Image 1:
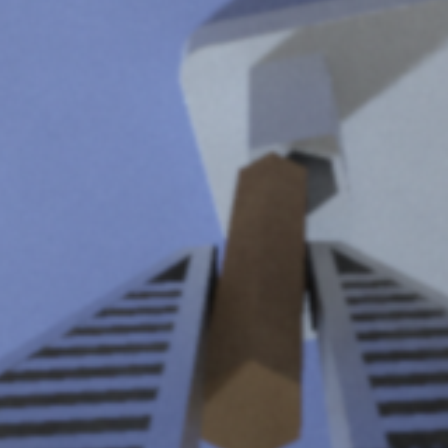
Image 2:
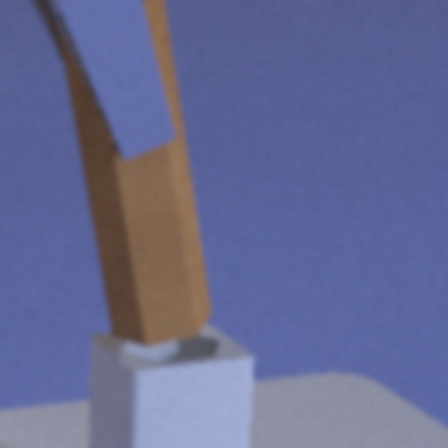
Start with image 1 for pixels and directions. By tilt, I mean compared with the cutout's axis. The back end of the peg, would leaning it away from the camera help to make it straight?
Yes

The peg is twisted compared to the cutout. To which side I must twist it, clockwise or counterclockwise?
Counterclockwise

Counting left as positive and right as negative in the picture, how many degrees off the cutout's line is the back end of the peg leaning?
3°

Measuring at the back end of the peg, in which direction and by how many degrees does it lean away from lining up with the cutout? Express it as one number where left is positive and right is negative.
+3°

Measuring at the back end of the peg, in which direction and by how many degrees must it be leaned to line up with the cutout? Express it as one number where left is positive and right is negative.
-3°

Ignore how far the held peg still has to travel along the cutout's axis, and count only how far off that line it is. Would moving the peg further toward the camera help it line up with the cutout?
No

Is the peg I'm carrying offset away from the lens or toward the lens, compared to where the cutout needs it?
It's offset toward the lens.

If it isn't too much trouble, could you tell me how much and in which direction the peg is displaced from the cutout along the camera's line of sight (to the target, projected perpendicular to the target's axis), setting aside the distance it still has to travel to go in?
2.7 mm toward the camera

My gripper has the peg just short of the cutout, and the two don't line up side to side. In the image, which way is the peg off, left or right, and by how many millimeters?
Left, 4.8 mm
